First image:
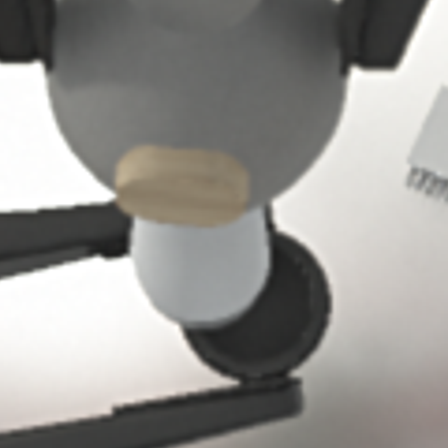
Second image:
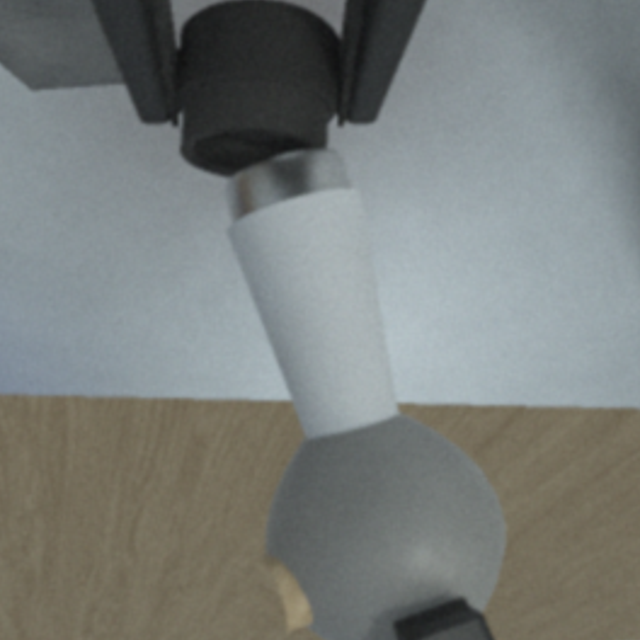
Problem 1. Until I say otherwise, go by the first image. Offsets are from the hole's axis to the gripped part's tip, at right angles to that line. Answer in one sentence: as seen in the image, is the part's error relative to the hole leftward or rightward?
Its error is leftward.

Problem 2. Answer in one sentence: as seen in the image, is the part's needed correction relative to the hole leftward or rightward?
Its needed correction is rightward.

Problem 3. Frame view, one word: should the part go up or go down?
down

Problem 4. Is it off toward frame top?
Yes

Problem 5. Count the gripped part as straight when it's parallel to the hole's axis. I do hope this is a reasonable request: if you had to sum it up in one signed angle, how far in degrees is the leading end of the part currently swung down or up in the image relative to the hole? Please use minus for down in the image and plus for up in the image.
-19°

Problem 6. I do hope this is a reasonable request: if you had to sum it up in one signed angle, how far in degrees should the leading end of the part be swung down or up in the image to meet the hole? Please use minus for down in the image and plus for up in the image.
+19°
